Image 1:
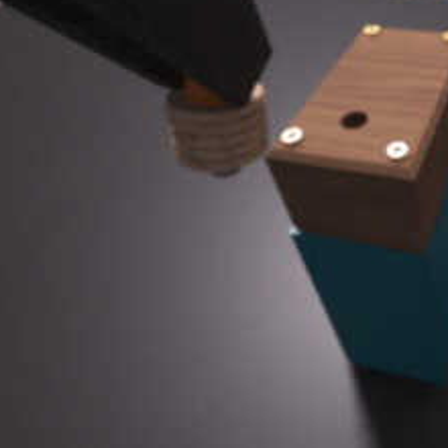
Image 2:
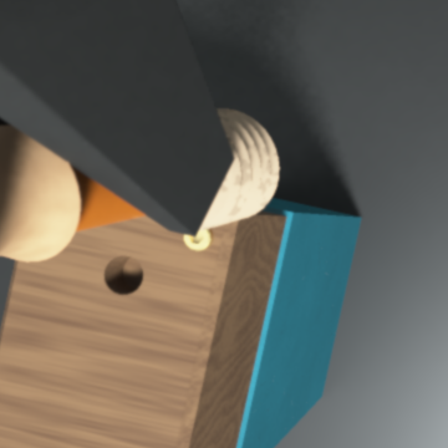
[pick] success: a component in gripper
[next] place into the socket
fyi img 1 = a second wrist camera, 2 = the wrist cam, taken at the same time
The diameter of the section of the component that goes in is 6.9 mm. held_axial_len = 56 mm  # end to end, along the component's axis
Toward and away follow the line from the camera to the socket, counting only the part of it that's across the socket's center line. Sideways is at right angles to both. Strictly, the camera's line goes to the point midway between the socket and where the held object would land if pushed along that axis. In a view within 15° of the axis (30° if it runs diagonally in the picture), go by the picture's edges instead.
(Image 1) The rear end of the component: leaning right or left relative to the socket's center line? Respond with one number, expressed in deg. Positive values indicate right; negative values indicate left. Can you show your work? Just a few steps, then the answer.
Tip at [226, 168]
10 mm back along its center line: [221, 130]
If it were straight, that would be at [208, 135]
The difference has a component of 12.9 px right
At about 5.37 px/mm, that's 12.9 / 5.37 = 2.4 mm
Its rear end leans asin(2.4 / 10) = 14° that way, so its tip points left
Answer: 14
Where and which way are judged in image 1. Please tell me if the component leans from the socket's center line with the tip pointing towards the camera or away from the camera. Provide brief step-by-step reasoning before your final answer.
If it were straight, the component would be seen about 51° from end-on
It's seen about 54° from end-on
Its rear end leans 54 - 51 = 3° away from the camera, so its tip points towards the camera
Answer: Towards
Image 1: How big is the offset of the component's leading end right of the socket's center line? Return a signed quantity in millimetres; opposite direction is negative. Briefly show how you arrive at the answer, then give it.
Tip at [226, 168], socket at [354, 119]
Gap along the axis ≈ 3.9 mm
Pushed straight in, it lands at [232, 180]
Its miss has a component of 134.9 px left
Scale that way ≈ 4.4 px/mm
Offset = 134.9 / 4.4 = 30.7 mm
Answer: -30.7
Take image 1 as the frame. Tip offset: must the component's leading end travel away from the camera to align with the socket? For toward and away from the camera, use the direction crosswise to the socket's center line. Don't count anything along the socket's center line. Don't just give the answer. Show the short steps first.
Image 1: tip at [226, 168], socket at [354, 119]
Image 2: tip at [247, 162], socket at [123, 275]
Let g be the gap along the axis, d the offset away from image 1's camera, and s the offset to the right in image 1
s ≈ -30.6 mm
In image 1 it looks -3.9 mm out along the axis: 0.78 g + 0.61 d + 0.1 s = -3.9
In image 2 it looks -16.7 mm across the axis (down is positive): 0.93 d + 0.36 s = -16.7
Solving: g = 3.7 mm, d = -6.1 mm
Answer: Yes
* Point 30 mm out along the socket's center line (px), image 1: [328, 14]
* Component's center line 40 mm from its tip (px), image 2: [62, 188]
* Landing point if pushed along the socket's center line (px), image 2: [255, 164]
